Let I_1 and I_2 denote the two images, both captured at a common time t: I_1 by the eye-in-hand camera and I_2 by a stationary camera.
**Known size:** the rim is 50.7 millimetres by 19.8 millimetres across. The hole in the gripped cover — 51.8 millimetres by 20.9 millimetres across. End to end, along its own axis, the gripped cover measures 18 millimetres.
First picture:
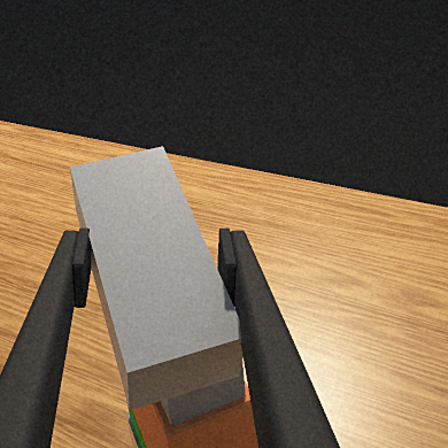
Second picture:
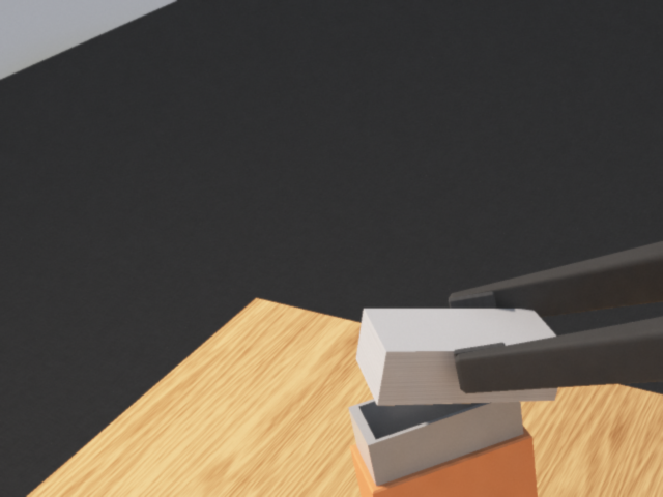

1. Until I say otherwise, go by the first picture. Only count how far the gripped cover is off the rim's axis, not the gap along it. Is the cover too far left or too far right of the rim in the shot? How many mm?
Left, 3.9 mm
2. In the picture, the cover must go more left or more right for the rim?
More right
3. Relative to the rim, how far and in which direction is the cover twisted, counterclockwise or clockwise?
It's twisted 4° clockwise.
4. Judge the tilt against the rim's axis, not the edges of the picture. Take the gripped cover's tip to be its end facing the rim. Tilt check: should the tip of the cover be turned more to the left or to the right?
right
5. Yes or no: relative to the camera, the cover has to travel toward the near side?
No
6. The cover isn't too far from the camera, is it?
No, it isn't.
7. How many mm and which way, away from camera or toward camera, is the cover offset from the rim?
7.1 mm toward the camera.
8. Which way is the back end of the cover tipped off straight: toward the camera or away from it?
The back end is tipped toward the camera.
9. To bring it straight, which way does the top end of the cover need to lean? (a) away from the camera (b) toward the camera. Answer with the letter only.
a
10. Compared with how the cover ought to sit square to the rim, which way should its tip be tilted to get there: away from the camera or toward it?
Toward it
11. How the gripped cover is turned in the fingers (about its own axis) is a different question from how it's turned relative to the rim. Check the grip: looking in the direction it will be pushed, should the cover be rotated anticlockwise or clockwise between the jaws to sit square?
It should be rotated clockwise between the jaws.
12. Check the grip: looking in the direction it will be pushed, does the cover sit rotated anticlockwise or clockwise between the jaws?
It sits rotated anticlockwise between the jaws.
